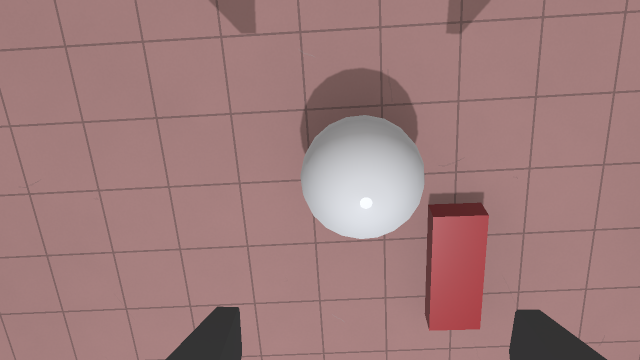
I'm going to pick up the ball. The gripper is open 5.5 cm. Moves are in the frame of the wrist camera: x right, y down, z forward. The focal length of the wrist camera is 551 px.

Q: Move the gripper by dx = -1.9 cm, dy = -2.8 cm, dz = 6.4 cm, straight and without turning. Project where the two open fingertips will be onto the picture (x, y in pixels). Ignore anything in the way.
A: [208, 186] and [380, 187]

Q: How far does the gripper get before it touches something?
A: About 6.5 cm

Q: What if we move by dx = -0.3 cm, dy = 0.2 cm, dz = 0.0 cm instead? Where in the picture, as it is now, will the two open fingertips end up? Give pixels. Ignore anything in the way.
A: [225, 337] and [496, 339]

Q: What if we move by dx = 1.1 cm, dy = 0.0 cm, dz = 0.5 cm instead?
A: [295, 322] and [554, 324]

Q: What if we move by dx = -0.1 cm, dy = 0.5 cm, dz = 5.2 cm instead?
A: [262, 299] and [448, 301]
